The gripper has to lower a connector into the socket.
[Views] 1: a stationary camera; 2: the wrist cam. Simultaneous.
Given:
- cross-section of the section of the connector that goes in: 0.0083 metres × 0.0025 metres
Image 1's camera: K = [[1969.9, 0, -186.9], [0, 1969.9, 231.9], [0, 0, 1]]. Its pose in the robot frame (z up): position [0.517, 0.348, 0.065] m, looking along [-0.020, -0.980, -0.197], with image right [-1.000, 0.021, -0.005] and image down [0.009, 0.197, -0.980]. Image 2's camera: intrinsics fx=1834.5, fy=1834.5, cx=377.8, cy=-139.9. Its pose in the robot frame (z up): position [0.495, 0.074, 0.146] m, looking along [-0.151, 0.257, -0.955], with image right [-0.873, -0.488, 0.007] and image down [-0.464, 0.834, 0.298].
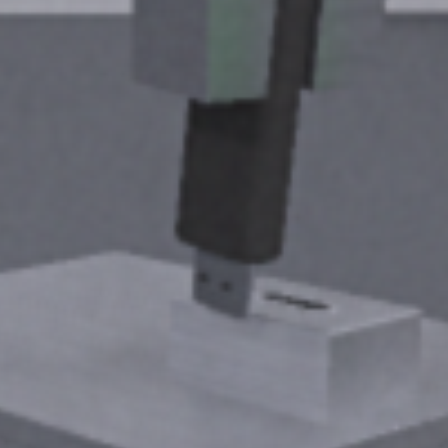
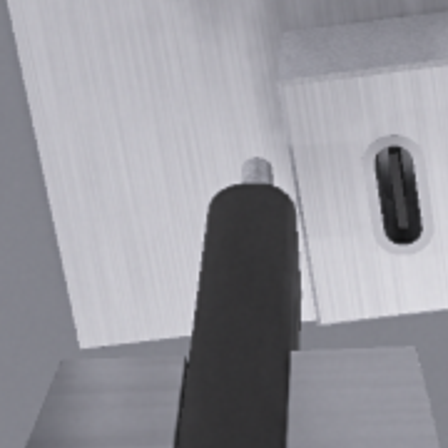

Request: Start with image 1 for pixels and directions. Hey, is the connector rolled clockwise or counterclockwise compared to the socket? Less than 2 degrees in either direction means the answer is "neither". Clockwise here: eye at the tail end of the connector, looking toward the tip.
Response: clockwise

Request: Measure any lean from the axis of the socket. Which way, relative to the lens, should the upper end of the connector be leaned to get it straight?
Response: Away from the lens

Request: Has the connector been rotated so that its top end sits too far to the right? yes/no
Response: yes

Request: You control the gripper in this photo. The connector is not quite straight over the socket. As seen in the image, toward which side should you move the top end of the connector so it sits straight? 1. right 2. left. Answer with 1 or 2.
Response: 2

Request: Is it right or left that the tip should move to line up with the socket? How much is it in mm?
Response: right, 8.0 mm

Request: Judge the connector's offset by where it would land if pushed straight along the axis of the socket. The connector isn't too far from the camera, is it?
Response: No, it isn't.
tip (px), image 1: (220, 309)
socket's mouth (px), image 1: (294, 301)
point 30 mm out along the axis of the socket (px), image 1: (306, 35)
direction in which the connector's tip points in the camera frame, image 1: [-0.05, 0.96, 0.27]
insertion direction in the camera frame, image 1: [0.01, 0.98, 0.20]
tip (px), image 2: (259, 200)
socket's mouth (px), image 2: (398, 195)
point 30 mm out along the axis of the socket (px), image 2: (406, 415)
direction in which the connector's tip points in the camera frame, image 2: [-0.01, -0.38, 0.92]
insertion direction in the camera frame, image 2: [-0.01, -0.30, 0.95]
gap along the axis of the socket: 0.5 mm
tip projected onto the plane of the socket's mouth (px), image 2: (259, 197)
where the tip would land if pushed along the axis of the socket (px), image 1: (220, 314)
